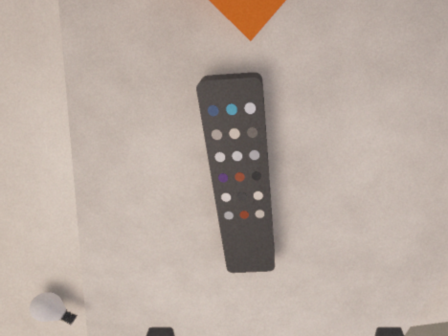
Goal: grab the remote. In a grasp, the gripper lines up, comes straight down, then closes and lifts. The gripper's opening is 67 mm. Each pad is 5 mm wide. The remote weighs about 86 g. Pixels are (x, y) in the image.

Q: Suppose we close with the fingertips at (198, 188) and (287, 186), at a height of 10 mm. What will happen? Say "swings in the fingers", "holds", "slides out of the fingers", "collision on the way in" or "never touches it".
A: holds
